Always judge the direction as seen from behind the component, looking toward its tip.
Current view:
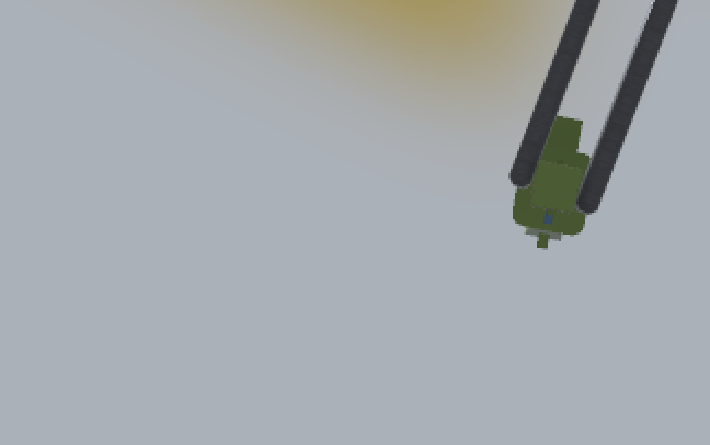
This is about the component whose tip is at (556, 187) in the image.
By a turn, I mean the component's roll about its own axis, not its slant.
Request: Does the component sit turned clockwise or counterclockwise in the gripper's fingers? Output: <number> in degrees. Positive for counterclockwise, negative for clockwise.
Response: -11
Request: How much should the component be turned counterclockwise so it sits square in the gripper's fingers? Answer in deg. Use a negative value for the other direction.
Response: 11
